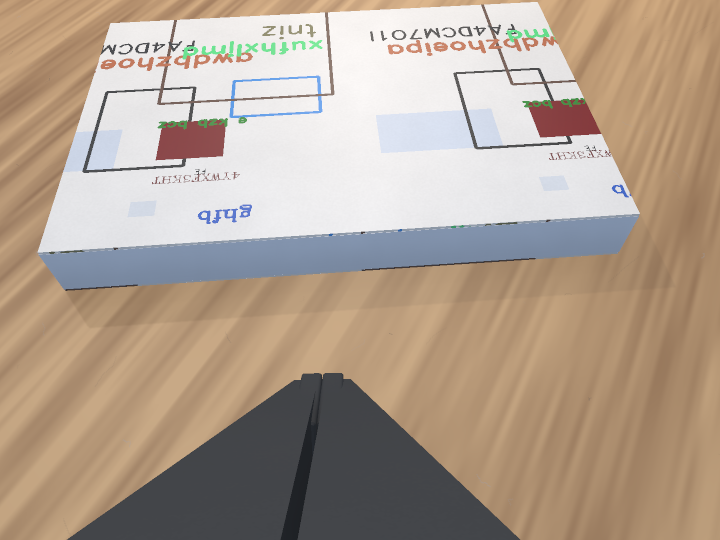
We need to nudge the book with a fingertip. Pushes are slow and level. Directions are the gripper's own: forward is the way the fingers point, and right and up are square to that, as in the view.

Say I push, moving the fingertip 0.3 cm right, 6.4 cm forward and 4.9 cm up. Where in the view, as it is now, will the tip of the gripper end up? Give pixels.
[336, 181]

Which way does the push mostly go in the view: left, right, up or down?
up

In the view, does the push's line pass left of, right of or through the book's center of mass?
Through it

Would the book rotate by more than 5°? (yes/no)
no
